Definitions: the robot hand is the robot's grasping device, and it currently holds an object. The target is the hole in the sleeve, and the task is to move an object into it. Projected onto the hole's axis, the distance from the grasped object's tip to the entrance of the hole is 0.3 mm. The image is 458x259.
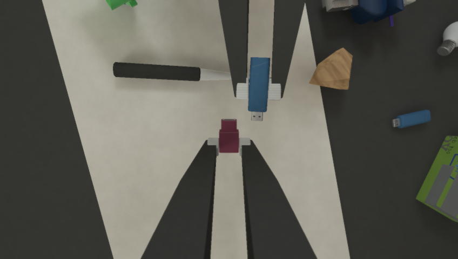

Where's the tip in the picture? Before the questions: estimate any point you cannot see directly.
[256, 120]
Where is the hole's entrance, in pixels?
[229, 119]
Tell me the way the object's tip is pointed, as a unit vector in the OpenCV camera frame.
[-0.03, 0.97, 0.24]
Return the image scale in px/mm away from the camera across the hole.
0.3
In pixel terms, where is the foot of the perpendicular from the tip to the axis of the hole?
[229, 119]
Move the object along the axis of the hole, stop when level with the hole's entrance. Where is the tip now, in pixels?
[256, 121]
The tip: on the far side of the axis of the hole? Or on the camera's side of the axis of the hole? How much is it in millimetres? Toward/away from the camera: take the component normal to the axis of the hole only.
Hard to tell from this view: somewhere between 7 mm to the camera's side and 6 mm to the far side. A closer look or another angle would help.
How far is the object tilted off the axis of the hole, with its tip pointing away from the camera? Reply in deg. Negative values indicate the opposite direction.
-2
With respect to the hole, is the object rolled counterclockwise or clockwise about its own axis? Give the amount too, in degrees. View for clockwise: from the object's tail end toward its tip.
Hard to tell from this view: probably between 29° clockwise and 11° counterclockwise. I'd look again from closer, or from another side.
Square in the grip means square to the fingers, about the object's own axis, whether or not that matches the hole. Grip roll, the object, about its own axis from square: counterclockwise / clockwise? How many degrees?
Can't tell exactly from this view: somewhere between 10° clockwise and 30° counterclockwise. I'd look again from closer, or from another side.
